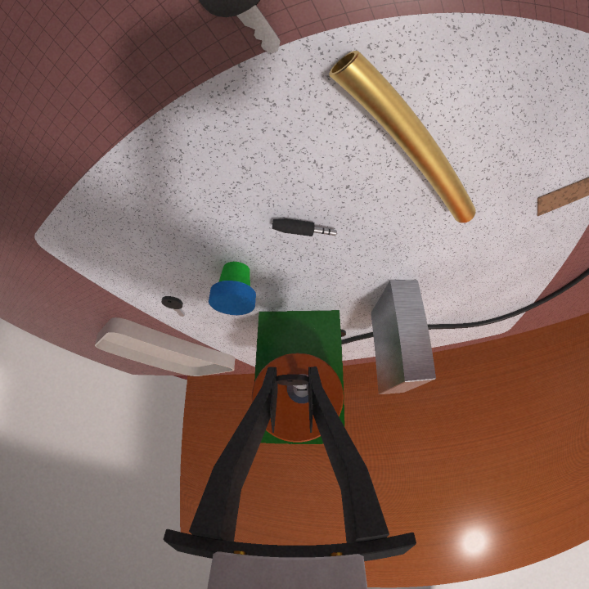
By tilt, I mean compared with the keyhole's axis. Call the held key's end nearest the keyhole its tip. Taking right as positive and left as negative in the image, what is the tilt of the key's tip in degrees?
10°
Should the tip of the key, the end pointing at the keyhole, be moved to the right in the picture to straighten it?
No
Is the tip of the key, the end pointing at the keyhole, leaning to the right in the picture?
Yes
